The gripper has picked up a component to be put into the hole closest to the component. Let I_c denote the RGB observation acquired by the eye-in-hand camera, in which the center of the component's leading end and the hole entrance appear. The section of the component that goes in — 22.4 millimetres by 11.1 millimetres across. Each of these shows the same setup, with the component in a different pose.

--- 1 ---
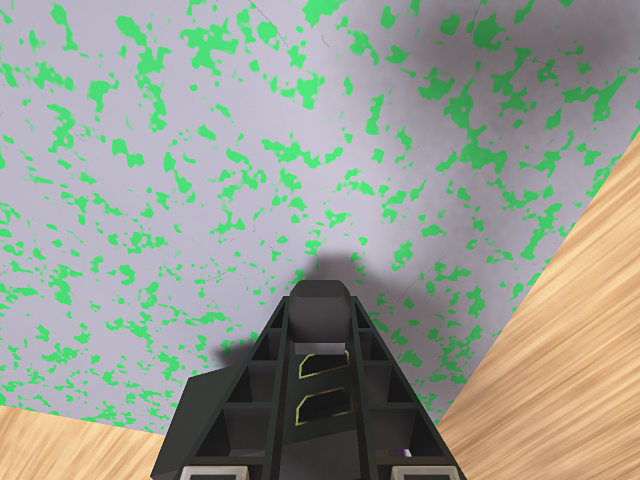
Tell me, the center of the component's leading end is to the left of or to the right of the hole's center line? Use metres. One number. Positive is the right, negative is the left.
0.0015
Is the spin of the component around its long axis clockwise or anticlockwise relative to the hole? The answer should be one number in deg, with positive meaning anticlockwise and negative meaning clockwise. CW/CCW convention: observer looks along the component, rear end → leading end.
0
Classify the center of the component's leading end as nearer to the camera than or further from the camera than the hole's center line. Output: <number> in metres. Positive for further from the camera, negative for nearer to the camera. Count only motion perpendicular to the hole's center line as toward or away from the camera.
0.0020
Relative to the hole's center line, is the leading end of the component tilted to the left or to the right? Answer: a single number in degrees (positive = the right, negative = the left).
-19
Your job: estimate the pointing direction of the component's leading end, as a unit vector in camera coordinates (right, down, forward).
[0.00, 0.87, 0.50]

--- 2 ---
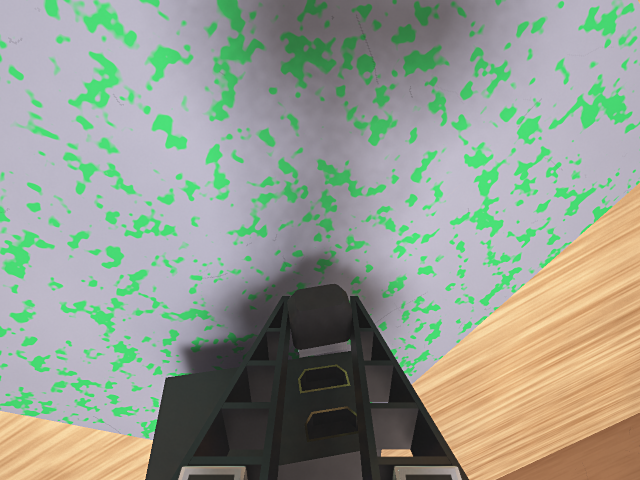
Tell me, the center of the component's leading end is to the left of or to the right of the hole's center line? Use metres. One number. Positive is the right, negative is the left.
-0.0007
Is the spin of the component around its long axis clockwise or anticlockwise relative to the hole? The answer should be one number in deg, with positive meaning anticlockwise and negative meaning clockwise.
1
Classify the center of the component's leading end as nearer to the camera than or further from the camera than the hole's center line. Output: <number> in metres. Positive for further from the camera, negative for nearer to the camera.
0.0036
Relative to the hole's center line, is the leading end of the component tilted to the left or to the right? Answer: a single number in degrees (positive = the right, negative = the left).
1
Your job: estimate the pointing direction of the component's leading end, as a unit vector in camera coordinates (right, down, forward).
[0.04, 0.76, 0.65]

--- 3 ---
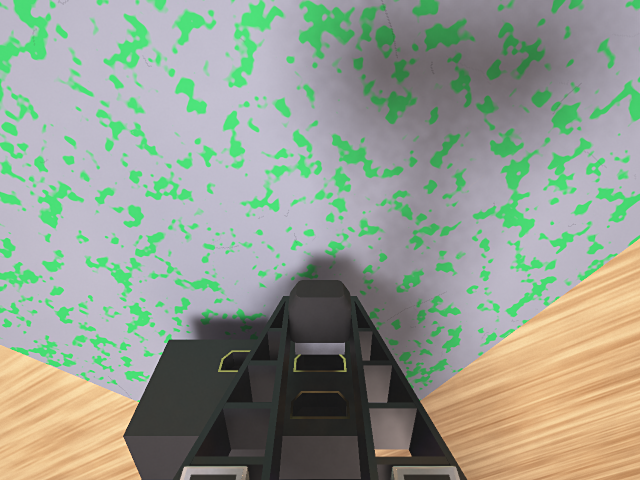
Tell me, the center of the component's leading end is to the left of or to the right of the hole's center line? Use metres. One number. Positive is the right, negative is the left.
0.0000
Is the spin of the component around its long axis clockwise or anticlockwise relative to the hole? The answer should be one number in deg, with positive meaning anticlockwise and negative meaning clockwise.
0
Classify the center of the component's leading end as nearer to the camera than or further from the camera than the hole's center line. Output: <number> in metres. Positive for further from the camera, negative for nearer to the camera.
0.0000
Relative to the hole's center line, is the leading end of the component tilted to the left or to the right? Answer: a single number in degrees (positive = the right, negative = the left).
0
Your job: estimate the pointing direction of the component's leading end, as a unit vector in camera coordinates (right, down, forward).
[0.00, 0.87, 0.50]

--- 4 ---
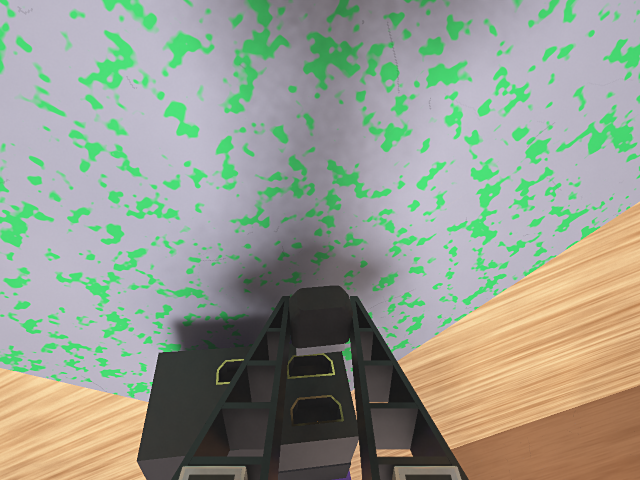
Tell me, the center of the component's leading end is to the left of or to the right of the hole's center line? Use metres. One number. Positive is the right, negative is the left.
0.0028
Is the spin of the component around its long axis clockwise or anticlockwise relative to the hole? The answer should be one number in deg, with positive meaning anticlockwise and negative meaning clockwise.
-1
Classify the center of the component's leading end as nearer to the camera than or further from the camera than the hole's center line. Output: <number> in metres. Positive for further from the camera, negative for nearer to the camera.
-0.0036
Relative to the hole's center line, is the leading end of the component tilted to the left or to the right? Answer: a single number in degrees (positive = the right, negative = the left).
4
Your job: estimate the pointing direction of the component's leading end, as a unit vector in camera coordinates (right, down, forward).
[-0.02, 0.75, 0.66]

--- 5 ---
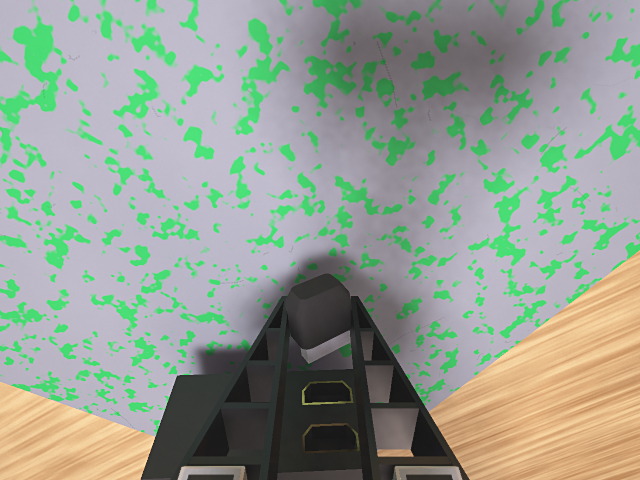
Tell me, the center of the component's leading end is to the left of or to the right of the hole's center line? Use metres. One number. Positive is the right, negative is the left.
-0.0017
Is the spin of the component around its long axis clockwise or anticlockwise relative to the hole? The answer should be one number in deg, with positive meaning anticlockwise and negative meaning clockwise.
28
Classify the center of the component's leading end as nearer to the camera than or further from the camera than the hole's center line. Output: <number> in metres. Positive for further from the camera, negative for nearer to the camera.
0.0020
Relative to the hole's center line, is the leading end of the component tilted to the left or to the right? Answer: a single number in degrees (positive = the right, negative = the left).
6
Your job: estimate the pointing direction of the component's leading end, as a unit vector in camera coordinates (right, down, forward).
[0.11, 0.89, 0.44]

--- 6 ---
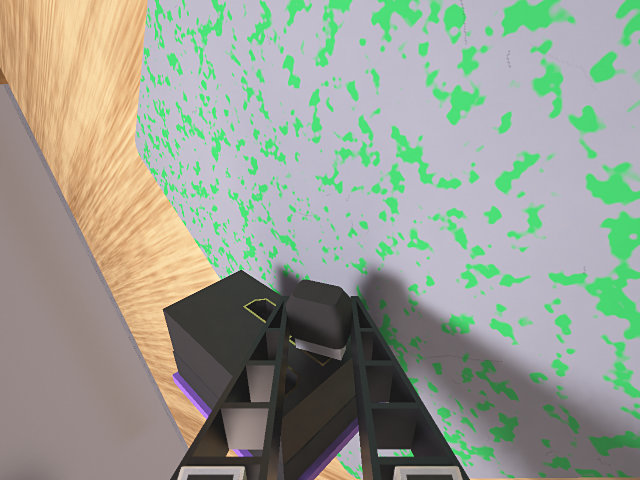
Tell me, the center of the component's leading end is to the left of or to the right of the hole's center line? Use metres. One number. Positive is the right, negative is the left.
0.0042
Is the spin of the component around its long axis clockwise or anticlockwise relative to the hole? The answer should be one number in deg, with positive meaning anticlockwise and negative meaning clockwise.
21
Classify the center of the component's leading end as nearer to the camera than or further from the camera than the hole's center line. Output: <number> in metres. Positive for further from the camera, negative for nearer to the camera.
-0.0035
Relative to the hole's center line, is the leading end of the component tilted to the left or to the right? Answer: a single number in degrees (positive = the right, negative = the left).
4
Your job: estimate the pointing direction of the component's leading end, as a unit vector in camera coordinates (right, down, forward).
[0.07, 0.83, 0.56]

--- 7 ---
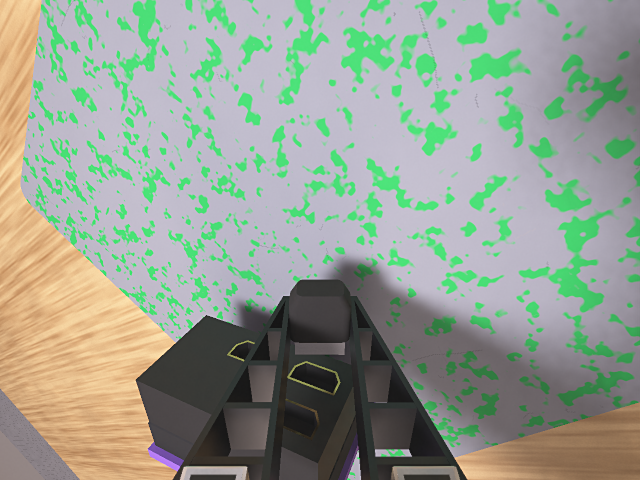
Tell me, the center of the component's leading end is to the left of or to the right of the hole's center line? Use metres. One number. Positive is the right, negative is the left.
0.0018
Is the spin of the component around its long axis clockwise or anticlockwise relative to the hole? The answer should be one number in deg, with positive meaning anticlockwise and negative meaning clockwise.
25
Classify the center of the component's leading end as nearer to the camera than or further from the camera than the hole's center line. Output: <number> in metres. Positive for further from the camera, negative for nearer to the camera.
0.0016
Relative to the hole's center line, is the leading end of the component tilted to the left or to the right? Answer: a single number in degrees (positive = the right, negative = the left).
0
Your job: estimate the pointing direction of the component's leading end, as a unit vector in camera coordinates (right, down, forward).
[-0.01, 0.87, 0.48]

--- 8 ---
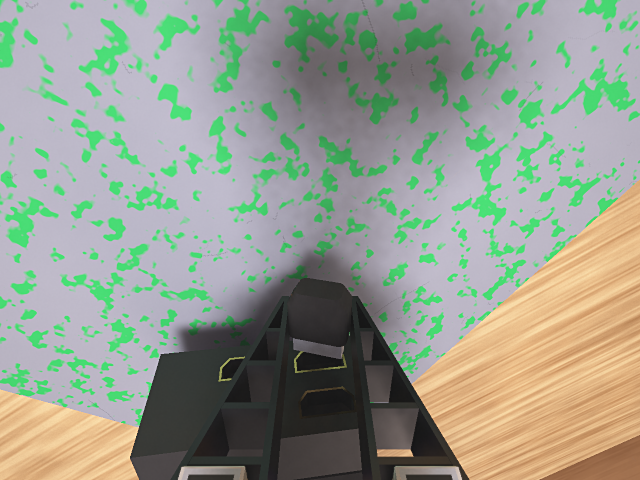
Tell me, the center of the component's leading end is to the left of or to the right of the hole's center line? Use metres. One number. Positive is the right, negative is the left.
0.0003
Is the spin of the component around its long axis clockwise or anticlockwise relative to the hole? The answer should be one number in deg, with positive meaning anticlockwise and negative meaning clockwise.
-23
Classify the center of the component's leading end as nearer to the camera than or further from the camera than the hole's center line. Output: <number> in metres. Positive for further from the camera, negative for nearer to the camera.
-0.0025
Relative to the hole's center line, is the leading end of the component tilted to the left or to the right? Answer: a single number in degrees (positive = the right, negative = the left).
0
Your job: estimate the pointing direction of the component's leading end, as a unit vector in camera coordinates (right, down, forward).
[0.00, 0.87, 0.50]
